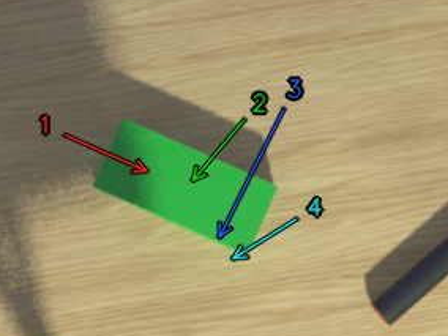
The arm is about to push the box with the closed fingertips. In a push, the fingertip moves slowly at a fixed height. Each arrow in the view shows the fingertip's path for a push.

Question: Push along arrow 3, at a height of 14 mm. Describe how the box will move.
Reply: It slides, and turns clockwise by about 45° (seen from above).
